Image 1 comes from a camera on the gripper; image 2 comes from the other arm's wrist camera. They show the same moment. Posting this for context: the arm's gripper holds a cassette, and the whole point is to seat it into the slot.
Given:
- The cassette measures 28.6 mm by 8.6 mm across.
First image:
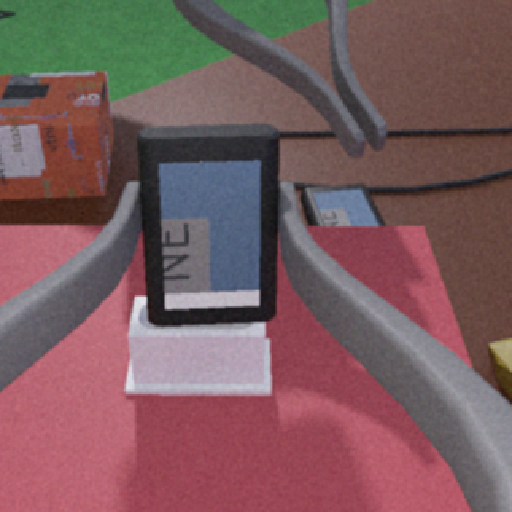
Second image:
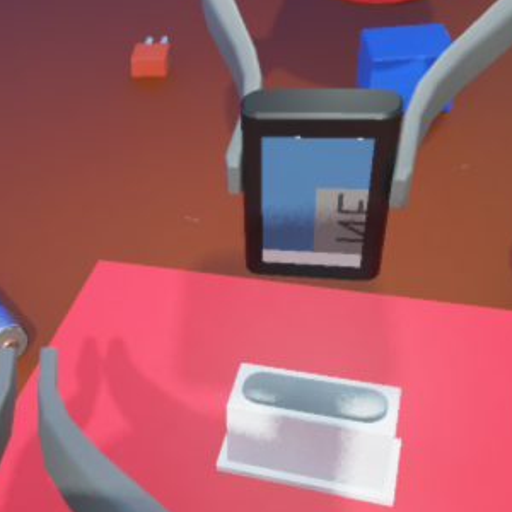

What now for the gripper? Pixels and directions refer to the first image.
Tilt the cassette's tail end 10° towards the camera, pivoting on its bottom. Twist it 5° clockwise, as seen from its tail end. Move the cassette 3 mm left and 21 mm away from the camera. Then push it straight in.
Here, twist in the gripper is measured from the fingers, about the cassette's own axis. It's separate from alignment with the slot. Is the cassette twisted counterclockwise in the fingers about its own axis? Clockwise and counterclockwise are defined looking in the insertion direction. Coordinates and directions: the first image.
yes
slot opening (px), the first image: x=197, y=314
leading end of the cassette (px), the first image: x=212, y=315
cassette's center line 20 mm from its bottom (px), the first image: x=210, y=235
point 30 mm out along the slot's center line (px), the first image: x=193, y=221
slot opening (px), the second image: x=313, y=396
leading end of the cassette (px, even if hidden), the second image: x=311, y=265
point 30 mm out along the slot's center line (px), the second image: x=323, y=285
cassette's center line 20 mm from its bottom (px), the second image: x=315, y=197
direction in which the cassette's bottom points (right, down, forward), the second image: [0.18, 0.63, 0.76]
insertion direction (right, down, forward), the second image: [0.12, 0.76, 0.64]
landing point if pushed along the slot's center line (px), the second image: x=306, y=332
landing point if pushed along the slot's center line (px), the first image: x=214, y=376
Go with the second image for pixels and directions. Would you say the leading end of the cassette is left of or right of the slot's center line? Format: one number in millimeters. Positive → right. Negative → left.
-3
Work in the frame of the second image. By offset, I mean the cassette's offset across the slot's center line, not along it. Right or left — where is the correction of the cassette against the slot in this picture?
Right
